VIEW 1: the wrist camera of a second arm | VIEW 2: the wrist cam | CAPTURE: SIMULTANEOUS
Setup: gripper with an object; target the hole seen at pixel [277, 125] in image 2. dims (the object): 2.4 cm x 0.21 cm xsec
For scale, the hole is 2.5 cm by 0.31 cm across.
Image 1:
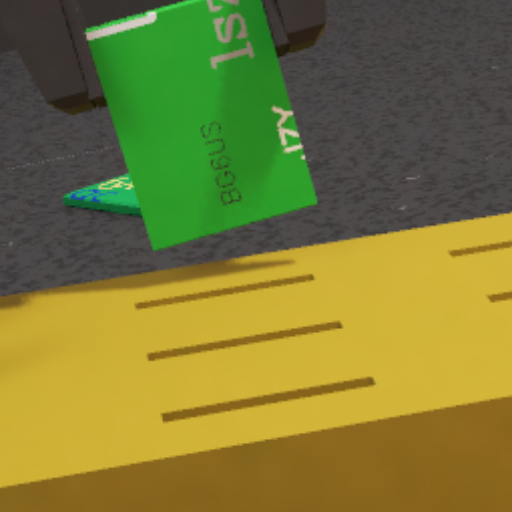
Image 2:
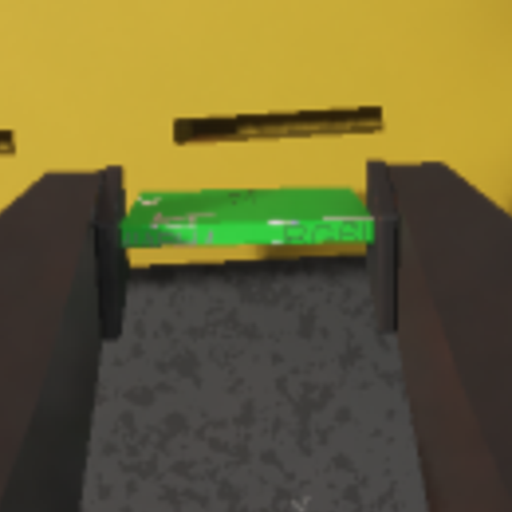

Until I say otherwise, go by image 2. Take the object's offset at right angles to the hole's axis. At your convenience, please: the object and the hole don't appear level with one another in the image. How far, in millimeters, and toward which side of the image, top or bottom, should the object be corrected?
Toward the top, 7.8 mm
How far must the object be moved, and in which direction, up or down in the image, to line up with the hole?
7.8 mm up
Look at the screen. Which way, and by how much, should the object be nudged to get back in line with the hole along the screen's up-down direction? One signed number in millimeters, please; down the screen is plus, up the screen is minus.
-7.8 mm
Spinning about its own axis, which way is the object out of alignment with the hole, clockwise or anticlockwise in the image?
It's out clockwise.
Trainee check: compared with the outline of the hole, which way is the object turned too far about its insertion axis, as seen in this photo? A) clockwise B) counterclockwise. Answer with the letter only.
A
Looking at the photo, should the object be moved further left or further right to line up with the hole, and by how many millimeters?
Further right, 2.8 mm
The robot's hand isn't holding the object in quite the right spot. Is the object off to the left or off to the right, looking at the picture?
It's off to the left.
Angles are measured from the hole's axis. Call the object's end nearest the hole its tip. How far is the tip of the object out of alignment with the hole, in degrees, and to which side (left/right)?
7.9 degrees, left
